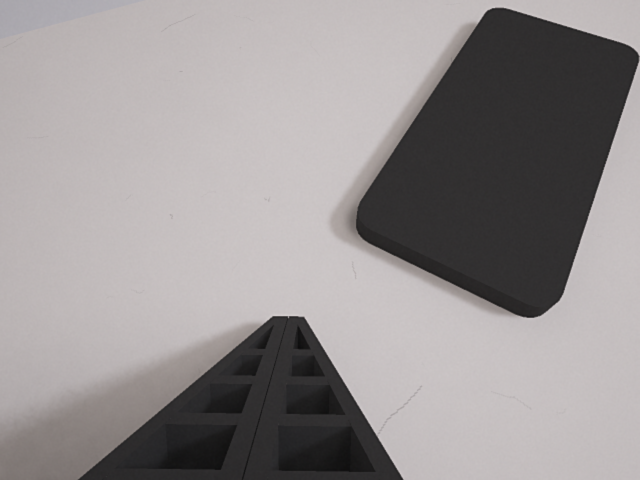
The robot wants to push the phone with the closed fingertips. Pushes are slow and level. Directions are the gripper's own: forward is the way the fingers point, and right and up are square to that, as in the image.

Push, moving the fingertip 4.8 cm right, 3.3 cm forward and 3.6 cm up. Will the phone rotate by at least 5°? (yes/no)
no

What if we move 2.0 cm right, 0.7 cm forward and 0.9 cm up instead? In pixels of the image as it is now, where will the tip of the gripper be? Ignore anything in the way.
(357, 294)
